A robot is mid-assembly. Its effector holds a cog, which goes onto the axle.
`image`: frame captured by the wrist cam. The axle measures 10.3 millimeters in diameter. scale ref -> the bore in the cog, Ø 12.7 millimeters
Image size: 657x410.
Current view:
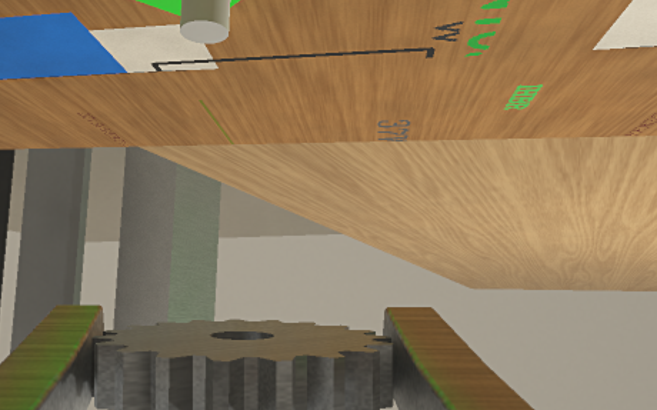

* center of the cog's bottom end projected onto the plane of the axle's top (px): (255, 32)
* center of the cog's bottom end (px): (241, 335)
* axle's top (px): (204, 32)
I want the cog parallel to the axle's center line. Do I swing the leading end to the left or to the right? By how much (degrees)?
2.5° right
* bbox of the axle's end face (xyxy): [179, 20, 228, 43]
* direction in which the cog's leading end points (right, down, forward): [0.00, -1.00, 0.02]
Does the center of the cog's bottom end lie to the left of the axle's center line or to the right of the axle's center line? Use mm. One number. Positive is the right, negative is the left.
10.7
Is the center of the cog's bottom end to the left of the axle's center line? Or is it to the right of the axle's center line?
right
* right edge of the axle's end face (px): (228, 33)
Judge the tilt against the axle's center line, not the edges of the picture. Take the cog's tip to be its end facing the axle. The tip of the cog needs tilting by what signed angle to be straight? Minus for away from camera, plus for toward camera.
-6.2°
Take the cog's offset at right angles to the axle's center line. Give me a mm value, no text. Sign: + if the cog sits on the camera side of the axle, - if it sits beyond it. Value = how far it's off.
1.1
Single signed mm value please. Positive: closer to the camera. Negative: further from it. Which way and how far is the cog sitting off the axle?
1.1
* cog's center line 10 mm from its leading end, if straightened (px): (239, 387)
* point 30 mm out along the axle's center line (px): (196, 171)
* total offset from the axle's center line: 10.7 mm
